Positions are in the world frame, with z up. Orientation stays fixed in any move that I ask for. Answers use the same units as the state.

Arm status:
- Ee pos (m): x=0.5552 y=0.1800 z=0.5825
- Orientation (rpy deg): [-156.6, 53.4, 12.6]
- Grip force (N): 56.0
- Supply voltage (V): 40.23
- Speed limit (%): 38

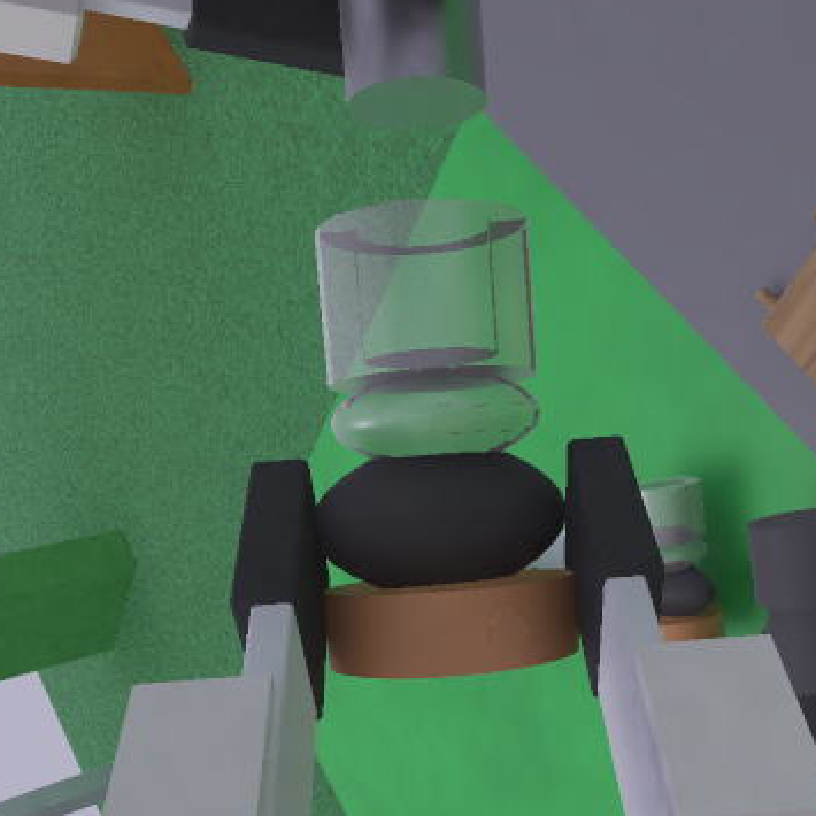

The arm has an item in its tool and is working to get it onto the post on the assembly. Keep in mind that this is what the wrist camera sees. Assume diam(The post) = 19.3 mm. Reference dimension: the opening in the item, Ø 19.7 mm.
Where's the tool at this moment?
x=0.5552 y=0.1800 z=0.5825
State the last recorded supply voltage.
40.23 V
